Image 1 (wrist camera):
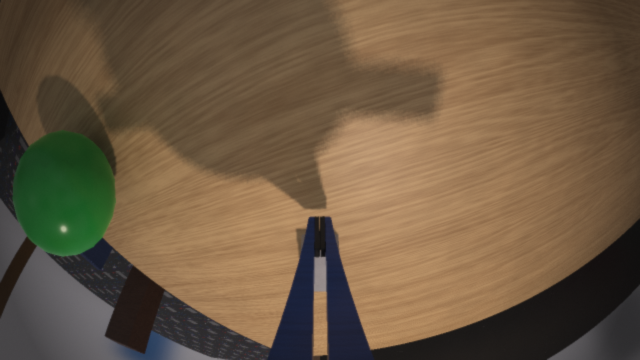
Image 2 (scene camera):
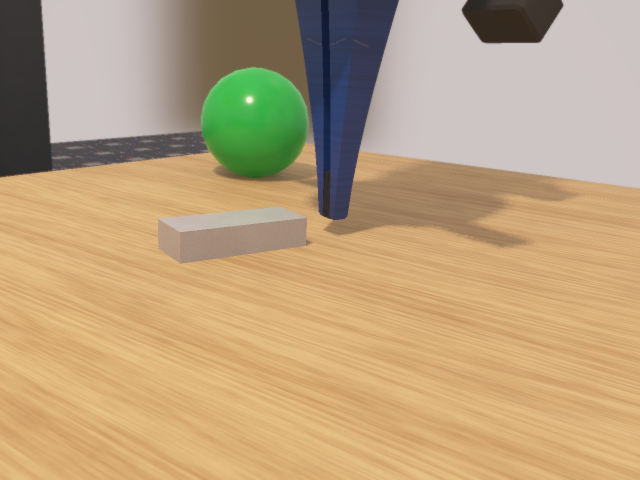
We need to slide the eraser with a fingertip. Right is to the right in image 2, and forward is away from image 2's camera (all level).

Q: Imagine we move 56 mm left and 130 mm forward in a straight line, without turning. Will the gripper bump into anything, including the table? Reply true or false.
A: true
